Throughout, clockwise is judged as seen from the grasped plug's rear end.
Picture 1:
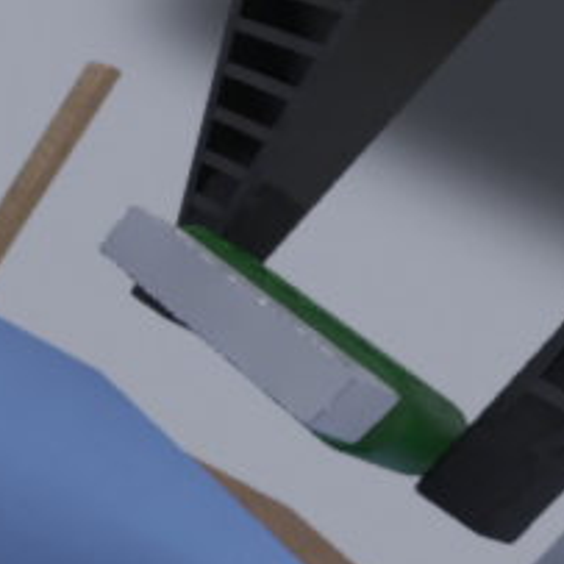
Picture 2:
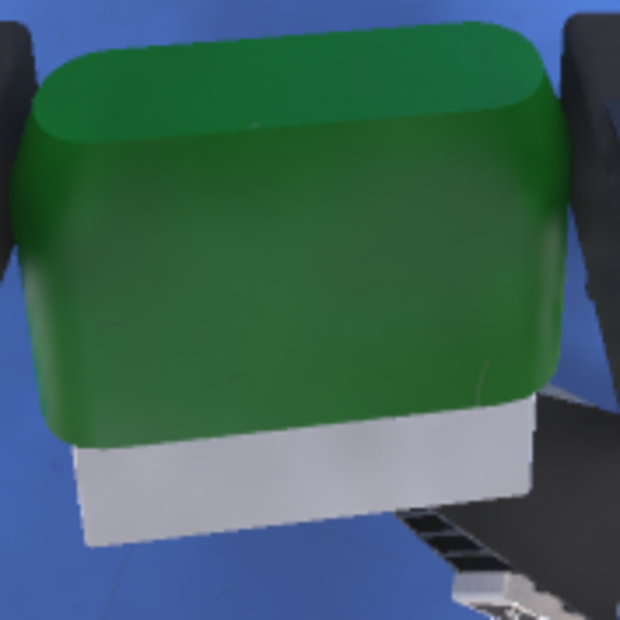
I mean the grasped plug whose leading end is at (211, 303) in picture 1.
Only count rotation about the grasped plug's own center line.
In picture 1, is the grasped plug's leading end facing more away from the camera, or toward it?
Toward

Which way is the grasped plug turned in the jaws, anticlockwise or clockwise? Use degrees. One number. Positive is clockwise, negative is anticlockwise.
-5
